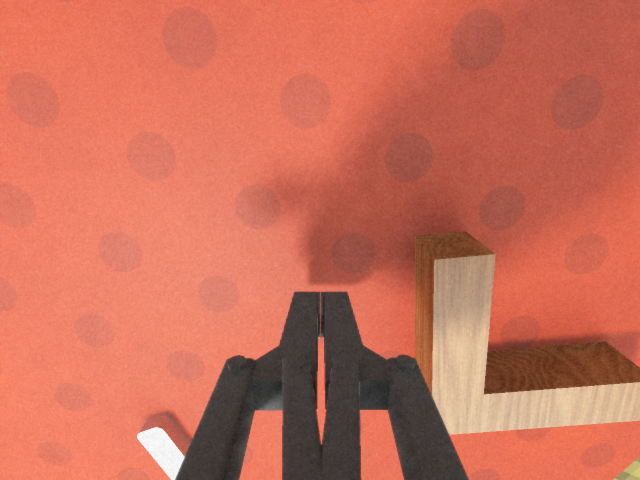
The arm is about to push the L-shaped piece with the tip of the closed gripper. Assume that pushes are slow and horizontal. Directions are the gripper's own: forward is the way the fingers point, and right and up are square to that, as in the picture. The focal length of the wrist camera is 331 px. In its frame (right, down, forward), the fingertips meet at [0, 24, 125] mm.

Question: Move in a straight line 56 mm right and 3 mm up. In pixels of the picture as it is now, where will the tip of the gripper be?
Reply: [471, 294]

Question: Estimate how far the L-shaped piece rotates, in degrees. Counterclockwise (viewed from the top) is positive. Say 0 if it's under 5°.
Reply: -23
